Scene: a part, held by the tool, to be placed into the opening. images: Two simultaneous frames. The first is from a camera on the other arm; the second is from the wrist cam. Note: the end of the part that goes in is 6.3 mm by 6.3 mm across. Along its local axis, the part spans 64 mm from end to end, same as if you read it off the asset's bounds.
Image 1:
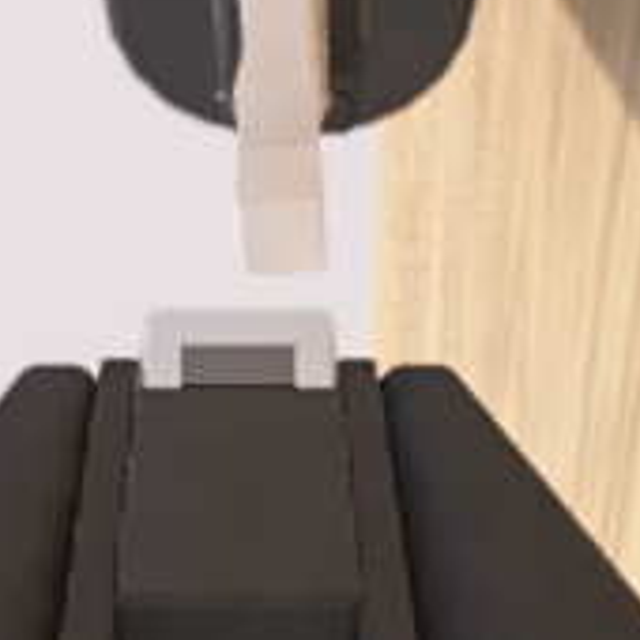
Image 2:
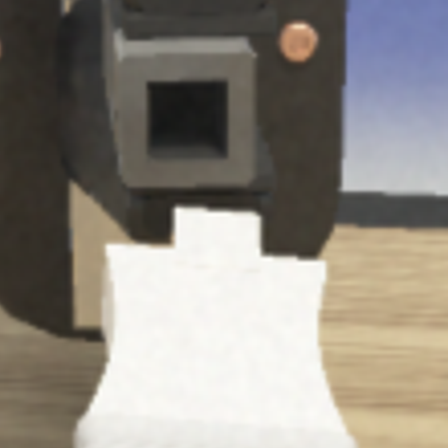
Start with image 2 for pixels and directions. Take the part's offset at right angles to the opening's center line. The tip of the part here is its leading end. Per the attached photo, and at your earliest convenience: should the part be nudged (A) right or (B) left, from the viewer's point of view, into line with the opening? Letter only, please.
A

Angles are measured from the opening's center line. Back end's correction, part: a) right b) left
a

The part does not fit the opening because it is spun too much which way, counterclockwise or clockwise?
clockwise

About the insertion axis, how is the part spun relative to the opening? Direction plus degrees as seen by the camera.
CW 5°

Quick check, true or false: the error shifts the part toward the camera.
False
